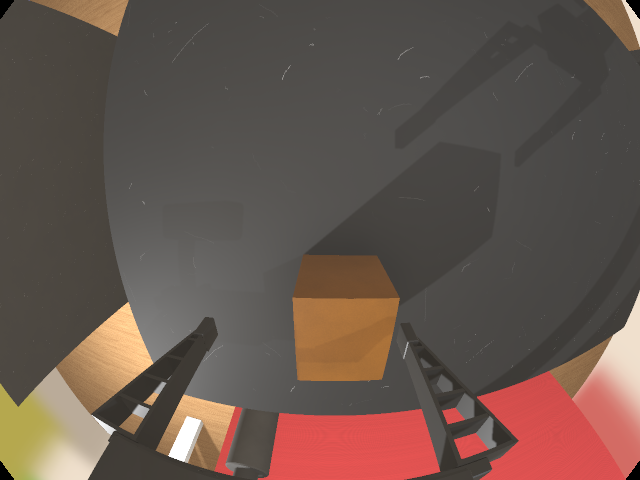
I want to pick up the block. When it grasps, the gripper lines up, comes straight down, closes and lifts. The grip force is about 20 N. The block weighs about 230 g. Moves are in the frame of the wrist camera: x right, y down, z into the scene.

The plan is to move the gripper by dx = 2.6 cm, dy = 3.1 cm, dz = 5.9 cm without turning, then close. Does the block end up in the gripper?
Yes

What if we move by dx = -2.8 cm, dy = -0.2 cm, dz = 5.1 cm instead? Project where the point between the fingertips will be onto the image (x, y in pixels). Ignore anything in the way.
(270, 304)
